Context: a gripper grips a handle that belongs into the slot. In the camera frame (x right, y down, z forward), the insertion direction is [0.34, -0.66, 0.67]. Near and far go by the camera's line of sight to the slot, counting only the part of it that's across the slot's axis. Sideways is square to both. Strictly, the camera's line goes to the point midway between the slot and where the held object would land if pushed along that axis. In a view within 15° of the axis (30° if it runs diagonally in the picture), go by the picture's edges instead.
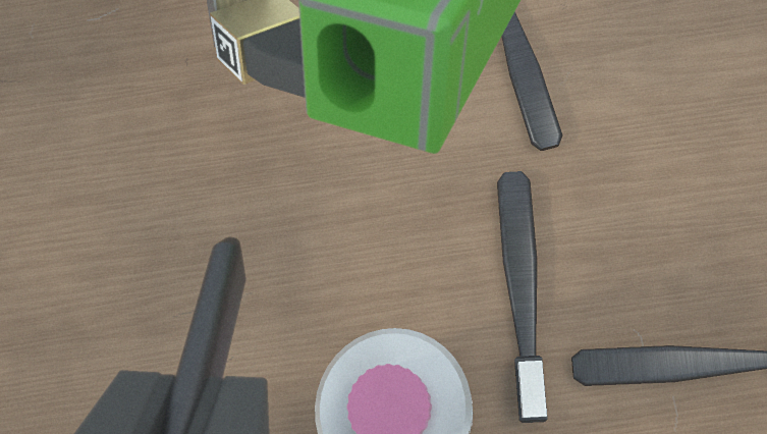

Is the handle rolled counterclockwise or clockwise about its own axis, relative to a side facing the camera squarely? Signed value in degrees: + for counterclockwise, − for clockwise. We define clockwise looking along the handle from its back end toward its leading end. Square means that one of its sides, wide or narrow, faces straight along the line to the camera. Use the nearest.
+16
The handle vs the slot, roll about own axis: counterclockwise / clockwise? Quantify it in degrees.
0°
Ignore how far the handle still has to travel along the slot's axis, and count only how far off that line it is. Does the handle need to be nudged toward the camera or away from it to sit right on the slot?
Toward it
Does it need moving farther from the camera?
No.
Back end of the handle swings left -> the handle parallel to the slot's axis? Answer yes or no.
yes
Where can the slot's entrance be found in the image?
[346, 69]
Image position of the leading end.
[233, 250]
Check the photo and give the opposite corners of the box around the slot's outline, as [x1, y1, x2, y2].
[317, 23, 375, 112]
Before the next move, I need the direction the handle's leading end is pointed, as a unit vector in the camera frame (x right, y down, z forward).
[0.02, -0.72, 0.69]
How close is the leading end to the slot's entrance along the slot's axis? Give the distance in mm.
30.0 mm
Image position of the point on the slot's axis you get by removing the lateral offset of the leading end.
[277, 159]
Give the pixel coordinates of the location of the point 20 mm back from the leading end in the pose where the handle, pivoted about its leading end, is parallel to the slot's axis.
[180, 322]
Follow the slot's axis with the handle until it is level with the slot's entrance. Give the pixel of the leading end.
[297, 162]
